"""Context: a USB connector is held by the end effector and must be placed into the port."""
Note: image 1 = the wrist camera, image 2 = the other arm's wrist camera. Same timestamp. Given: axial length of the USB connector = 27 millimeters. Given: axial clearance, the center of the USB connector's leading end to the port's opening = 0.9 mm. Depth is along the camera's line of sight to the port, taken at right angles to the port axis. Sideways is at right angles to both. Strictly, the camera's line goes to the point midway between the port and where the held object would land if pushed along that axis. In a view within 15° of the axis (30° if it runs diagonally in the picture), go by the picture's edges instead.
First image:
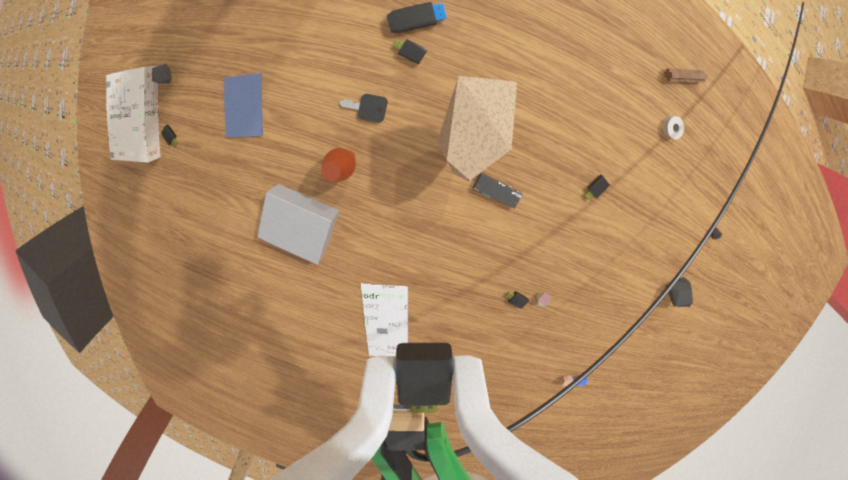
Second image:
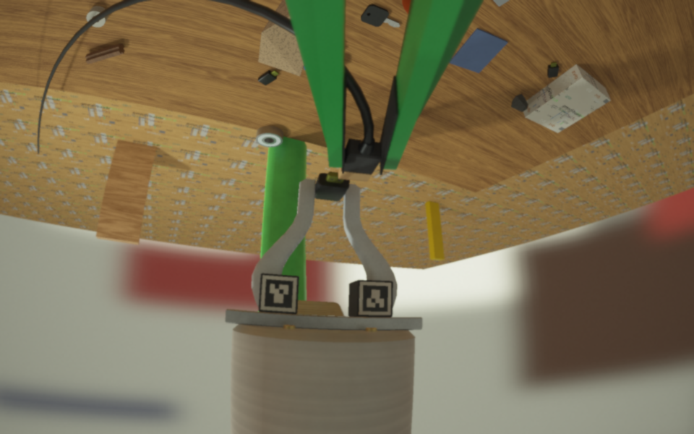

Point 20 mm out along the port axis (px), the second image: (345, 188)
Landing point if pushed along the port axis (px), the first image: (424, 411)
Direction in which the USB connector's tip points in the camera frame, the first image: [0.00, 0.91, 0.42]
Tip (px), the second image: (337, 174)
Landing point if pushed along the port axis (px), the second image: (337, 173)
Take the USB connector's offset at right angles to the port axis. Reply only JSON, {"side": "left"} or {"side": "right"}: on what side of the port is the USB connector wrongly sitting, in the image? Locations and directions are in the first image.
{"side": "right"}
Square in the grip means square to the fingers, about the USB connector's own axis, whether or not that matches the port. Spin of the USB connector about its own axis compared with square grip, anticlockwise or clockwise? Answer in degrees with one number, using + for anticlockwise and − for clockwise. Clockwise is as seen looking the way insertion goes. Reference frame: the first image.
1
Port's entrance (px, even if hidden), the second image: (353, 172)
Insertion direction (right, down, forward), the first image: [0.03, 0.90, 0.43]
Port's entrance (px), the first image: (401, 408)
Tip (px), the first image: (424, 410)
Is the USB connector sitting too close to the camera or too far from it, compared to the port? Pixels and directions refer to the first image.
Too close
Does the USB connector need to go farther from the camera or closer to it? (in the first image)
Farther from the camera, by 2.0 mm.
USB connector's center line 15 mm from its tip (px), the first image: (424, 380)
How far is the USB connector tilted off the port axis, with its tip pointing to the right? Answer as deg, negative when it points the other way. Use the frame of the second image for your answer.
2
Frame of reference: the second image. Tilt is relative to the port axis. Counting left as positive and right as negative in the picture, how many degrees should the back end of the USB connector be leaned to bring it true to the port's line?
-2°
